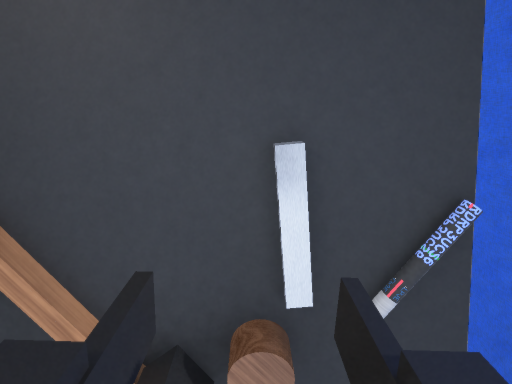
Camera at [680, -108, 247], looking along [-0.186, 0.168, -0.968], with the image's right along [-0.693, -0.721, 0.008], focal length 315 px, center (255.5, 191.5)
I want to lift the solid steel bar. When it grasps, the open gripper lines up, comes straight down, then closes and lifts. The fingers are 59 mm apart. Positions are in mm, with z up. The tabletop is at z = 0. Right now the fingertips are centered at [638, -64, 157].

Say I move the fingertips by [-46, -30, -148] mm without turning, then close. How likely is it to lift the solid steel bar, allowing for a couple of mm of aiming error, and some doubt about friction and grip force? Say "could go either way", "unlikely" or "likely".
unlikely

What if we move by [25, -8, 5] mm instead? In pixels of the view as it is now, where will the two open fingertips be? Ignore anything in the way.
[104, 240] and [307, 247]

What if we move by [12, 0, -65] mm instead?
[175, 213] and [289, 217]
